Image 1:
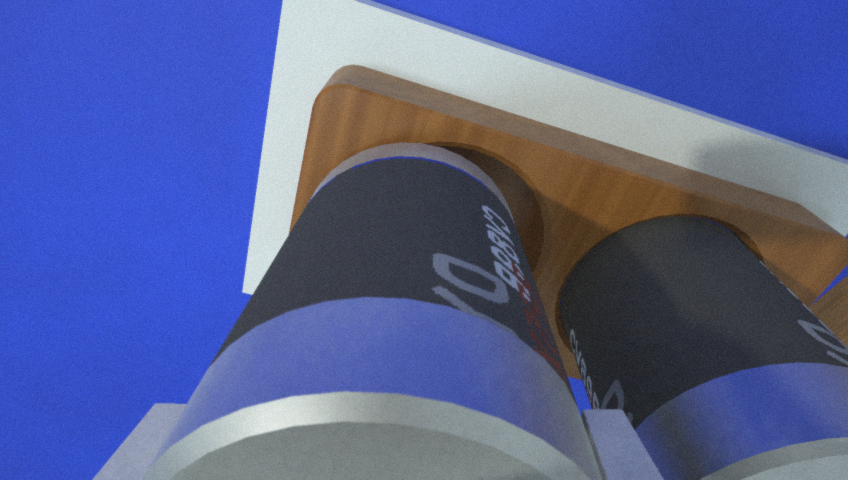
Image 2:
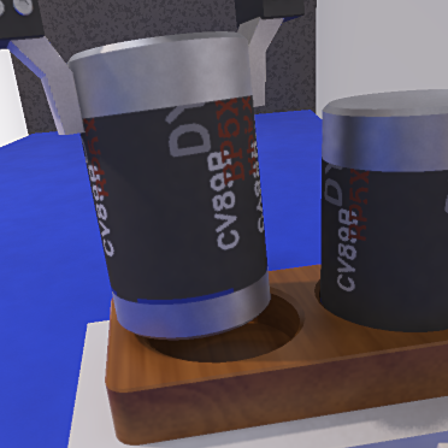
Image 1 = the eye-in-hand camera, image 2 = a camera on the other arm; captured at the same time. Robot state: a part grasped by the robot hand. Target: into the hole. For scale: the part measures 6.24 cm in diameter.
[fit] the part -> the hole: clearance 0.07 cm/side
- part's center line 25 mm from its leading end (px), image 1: (404, 287)
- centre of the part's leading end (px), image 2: (193, 306)
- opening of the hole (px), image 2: (221, 316)
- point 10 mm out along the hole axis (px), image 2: (219, 294)
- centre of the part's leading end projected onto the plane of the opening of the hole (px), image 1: (409, 234)
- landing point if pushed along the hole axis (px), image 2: (195, 318)
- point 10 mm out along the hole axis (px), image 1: (442, 263)
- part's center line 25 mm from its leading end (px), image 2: (185, 248)
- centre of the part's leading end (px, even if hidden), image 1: (409, 243)

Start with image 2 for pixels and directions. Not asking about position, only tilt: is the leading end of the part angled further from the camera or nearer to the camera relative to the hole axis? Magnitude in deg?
5° nearer

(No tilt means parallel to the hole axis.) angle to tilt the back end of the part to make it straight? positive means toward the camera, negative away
+5°
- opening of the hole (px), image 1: (442, 245)

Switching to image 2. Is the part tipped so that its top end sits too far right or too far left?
left

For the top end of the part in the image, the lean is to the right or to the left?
left
